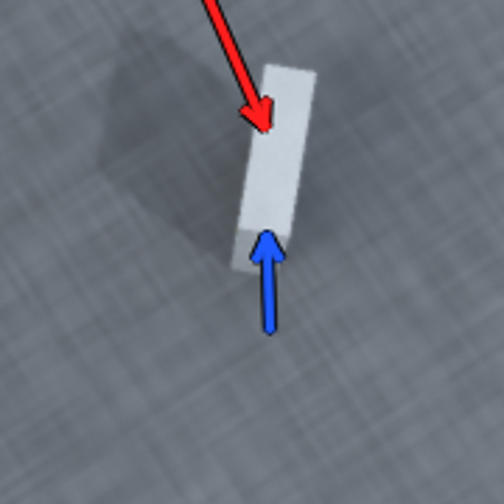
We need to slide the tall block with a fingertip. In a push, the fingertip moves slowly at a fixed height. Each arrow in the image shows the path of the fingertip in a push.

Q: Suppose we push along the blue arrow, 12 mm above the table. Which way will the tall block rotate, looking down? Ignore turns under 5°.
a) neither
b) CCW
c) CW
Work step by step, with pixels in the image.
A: The push goes from (270, 329) to (266, 236).
In the image, it goes mostly up.
The center of mass is at (270, 177). Projected to the push's height, it's at (266, 194).
The push's line passes through the center of mass.
Pushing up, through the center of mass, slides it with almost no turn.
Answer: a
